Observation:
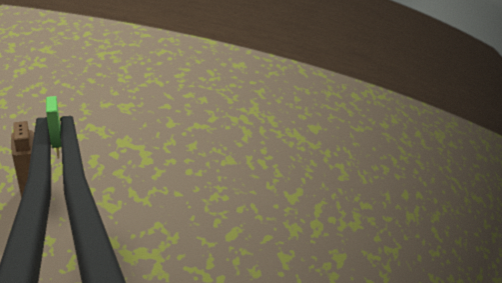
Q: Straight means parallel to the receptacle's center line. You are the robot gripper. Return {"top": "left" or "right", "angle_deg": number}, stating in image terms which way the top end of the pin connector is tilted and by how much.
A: {"top": "left", "angle_deg": 2.3}

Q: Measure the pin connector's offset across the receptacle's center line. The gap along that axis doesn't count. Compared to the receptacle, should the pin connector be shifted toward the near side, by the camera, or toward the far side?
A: Toward the far side, 20.7 mm.

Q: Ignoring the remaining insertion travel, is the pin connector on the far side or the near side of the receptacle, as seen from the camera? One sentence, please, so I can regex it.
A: It is on the near side.

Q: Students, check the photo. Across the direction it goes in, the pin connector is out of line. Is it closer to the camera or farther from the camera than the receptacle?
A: Closer

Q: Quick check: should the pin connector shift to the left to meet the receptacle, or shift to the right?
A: It should shift to the left.

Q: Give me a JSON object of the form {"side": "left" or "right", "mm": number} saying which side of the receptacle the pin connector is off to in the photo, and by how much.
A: {"side": "right", "mm": 13.6}
